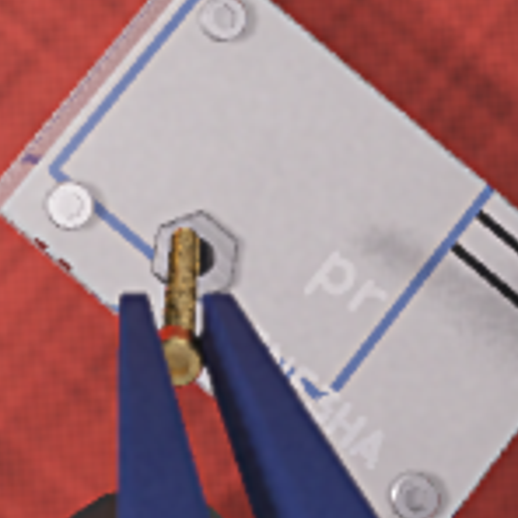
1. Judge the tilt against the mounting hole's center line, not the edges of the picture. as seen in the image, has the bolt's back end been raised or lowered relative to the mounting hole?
it's been lowered.
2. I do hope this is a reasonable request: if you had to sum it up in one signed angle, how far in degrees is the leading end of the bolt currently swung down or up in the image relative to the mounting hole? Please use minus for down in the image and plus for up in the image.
+24°
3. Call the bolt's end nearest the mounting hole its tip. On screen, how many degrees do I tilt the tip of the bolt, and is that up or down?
24°, down
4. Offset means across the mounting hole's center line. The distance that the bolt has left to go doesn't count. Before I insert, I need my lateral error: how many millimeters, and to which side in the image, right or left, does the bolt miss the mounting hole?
5.6 mm, left
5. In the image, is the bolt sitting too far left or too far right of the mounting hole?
Left
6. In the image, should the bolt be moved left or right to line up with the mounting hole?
Right
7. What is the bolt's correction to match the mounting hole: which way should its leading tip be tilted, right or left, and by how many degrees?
Left, 14 degrees
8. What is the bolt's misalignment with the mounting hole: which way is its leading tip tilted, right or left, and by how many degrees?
Right, 14 degrees
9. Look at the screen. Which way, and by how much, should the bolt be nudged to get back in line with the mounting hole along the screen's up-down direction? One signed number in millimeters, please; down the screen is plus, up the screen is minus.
+3.3 mm
